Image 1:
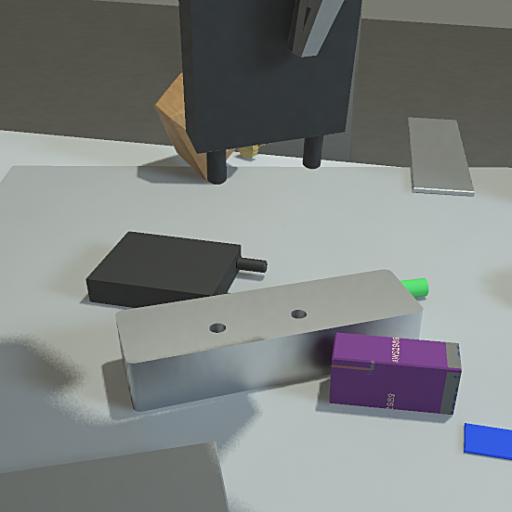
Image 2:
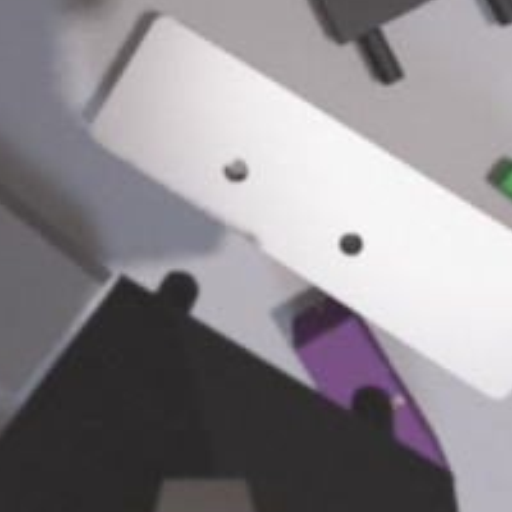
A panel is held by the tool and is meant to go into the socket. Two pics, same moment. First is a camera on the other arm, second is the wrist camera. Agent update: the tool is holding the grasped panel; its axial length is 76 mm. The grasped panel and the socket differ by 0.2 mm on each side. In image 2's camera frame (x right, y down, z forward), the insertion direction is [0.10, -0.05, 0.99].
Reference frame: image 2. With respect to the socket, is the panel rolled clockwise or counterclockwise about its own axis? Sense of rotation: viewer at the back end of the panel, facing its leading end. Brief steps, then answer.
Across its leading end, its midline runs from [164, 276] to [389, 411]
Matched to the socket, that would run from [167, 271] to [385, 416]
So it's rolled about 3° counterclockwise
Final answer: counterclockwise
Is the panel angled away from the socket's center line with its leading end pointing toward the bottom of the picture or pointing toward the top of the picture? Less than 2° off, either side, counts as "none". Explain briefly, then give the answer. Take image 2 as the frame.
Leading end at [275, 342]
20 mm back along its center line: [255, 426]
If it were straight, that would be at [274, 404]
The difference has a component of 24.6 px toward the bottom of the picture
At about 7.61 px/mm, that's 24.6 / 7.61 = 3.2 mm
Its back end leans asin(3.2 / 20) = 9° that way, so its leading end points toward the top of the picture
Final answer: up
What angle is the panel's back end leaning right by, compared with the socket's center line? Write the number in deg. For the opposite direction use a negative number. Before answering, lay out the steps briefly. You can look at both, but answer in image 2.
Leading end at [275, 342]
20 mm back along its center line: [255, 426]
If it were straight, that would be at [274, 404]
The difference has a component of 19.5 px left
At about 7.84 px/mm, that's 19.5 / 7.84 = 2.5 mm
Its back end leans asin(2.5 / 20) = 7° that way, so its leading end points right
Final answer: -7
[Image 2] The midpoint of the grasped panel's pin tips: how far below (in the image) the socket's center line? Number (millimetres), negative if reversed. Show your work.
Leading end at [275, 342], socket at [293, 207]
Gap along the axis ≈ 67.0 mm
Pushed straight in, it lands at [275, 237]
Its miss has a component of 30.9 px toward the bottom of the picture
Scale that way ≈ 3.94 px/mm
Offset = 30.9 / 3.94 = 7.8 mm
Final answer: 7.8
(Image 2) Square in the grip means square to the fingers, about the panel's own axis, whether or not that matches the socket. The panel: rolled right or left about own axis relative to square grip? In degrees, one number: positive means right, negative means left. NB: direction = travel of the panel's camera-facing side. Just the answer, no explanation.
28
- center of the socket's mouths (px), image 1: [258, 321]
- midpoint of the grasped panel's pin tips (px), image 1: [265, 172]
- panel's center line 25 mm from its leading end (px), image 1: [267, 104]
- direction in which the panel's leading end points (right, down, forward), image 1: [-0.08, 0.68, 0.73]
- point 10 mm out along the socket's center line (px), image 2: [294, 215]
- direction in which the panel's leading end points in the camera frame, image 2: [0.22, -0.21, 0.95]
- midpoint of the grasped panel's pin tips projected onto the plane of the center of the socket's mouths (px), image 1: [266, 333]
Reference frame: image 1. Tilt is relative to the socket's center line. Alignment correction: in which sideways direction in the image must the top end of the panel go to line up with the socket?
Left
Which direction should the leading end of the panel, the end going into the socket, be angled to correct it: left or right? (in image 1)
right
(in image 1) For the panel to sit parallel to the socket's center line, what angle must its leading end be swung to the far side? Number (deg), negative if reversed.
-12
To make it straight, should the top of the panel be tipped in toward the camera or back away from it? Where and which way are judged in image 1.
It should be tipped 12 degrees back away from the camera.
